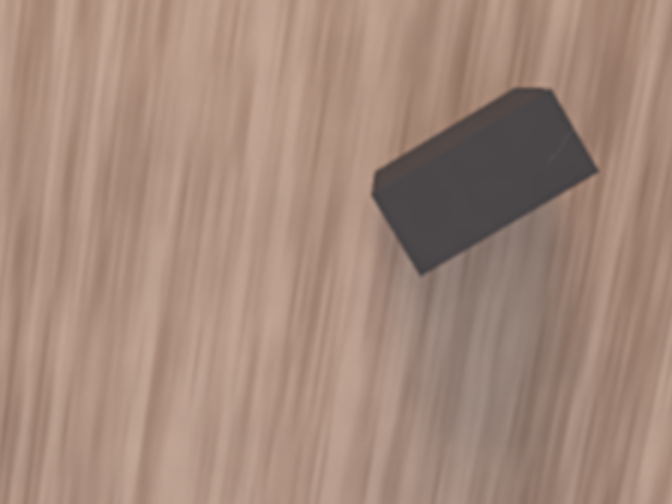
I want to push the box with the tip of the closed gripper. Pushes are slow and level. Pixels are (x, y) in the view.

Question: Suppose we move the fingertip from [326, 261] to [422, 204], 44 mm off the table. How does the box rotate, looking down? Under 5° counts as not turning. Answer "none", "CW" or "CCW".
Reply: none
